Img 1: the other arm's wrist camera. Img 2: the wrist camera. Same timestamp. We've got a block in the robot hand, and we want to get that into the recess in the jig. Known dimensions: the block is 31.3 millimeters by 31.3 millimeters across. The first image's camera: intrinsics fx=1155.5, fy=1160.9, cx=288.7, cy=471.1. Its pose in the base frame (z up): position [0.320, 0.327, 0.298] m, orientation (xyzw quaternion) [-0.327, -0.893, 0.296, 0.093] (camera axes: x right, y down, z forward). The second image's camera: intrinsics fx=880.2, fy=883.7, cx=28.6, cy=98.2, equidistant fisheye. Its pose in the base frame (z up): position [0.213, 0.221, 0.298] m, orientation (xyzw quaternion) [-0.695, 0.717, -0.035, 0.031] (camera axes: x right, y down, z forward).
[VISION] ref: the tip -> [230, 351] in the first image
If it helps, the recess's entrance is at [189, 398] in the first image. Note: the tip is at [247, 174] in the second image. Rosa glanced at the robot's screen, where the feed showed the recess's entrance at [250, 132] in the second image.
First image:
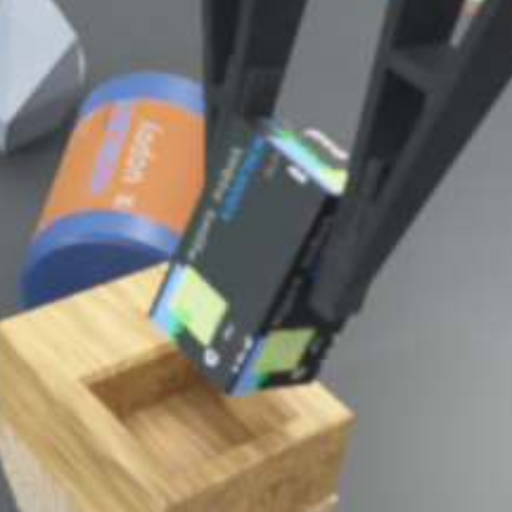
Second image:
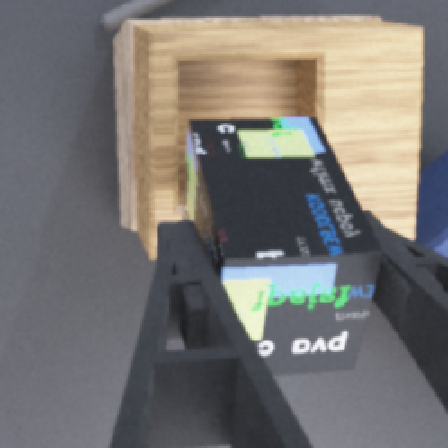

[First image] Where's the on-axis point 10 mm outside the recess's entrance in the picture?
[193, 368]

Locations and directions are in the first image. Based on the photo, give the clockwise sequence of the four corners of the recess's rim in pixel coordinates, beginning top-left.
[84, 380], [203, 332], [293, 415], [173, 472]

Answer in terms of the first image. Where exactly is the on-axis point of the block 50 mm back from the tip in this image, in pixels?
[319, 170]

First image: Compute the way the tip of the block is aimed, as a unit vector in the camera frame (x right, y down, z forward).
[-0.42, 0.75, 0.51]

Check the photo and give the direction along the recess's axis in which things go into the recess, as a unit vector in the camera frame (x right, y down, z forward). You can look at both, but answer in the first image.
[-0.15, 0.69, 0.71]

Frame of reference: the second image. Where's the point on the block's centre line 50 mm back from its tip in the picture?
[290, 308]

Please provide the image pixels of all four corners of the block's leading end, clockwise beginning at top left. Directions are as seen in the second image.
[188, 119], [316, 116], [300, 224], [181, 228]

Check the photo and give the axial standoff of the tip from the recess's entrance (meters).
0.0159 m

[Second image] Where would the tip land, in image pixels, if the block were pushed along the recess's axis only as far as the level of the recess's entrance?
[232, 161]

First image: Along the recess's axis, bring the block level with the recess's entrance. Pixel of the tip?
[223, 398]

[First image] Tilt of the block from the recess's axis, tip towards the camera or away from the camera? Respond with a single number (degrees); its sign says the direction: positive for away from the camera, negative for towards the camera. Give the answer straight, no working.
-11

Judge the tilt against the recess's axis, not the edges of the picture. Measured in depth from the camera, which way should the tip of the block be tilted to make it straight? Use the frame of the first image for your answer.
Away from the camera

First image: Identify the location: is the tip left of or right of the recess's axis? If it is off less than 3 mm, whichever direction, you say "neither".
Right

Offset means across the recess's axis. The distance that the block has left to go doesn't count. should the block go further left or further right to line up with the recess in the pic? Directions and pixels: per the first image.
further left

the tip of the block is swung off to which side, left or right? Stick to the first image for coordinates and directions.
left

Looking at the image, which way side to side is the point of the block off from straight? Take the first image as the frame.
Left

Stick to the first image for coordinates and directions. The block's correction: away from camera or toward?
Toward the camera.

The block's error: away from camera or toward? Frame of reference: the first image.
Away from the camera.
